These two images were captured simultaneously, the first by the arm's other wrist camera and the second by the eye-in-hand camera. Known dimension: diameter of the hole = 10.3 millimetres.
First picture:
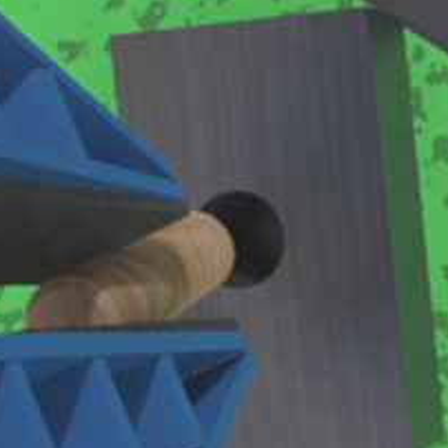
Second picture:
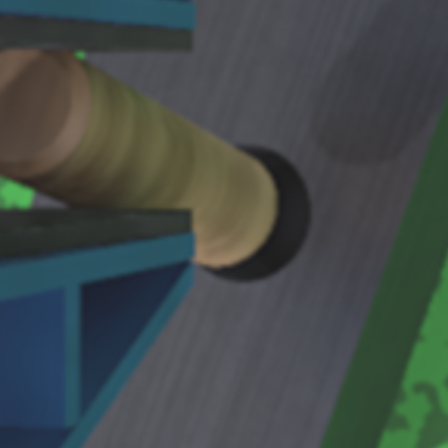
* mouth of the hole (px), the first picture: (237, 239)
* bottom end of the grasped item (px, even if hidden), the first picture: (195, 250)
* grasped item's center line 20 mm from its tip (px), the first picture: (124, 294)
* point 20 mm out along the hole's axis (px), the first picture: (162, 252)
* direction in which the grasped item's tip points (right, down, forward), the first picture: [0.09, -0.21, 0.97]
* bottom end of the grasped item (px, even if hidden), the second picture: (224, 209)
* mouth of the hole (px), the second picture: (244, 213)
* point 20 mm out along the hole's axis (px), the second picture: (134, 201)
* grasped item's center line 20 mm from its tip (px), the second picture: (108, 150)
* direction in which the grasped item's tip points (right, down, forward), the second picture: [0.17, 0.23, 0.96]
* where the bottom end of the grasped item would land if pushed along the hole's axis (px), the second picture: (264, 214)
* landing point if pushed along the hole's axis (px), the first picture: (224, 245)
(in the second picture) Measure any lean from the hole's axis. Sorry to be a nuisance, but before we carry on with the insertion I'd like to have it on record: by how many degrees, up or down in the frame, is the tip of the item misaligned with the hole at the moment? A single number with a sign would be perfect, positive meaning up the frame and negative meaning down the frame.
-8°
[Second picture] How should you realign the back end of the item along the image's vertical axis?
Tilt it down
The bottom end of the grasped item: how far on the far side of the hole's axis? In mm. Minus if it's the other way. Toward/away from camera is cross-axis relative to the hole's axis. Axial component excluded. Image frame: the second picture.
-2
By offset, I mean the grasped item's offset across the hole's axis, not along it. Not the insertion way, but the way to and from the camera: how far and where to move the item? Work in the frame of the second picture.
2 mm farther from the camera
